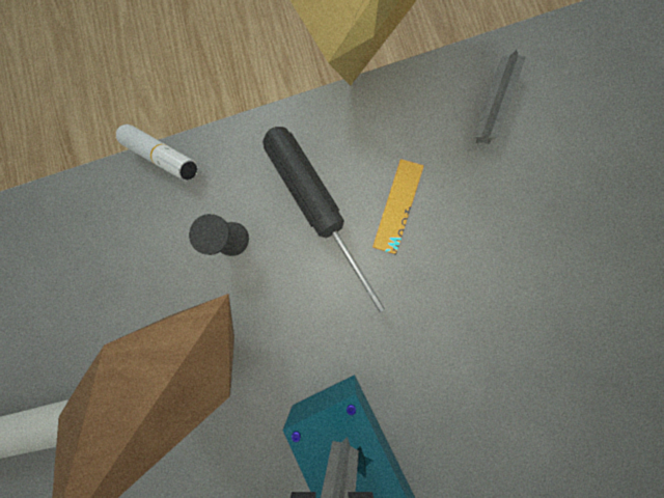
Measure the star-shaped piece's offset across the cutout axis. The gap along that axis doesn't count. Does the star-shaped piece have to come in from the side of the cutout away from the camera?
No
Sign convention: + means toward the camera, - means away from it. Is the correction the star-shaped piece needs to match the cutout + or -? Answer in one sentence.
The correction is -.
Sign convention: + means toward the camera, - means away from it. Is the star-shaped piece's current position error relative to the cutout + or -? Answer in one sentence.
The error is +.
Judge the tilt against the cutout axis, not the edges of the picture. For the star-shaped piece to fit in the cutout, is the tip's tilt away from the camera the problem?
No
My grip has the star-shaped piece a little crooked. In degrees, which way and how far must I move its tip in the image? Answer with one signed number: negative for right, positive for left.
6°
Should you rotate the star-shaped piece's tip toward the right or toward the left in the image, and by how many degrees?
Toward the left, 6°
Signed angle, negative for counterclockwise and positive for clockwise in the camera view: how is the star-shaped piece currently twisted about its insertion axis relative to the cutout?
4°
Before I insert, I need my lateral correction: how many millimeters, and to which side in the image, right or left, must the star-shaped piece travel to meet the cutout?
6 mm, right
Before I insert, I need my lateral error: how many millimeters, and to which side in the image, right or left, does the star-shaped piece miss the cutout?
6 mm, left
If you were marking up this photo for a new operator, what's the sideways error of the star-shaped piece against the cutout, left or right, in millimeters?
Left, 6 mm
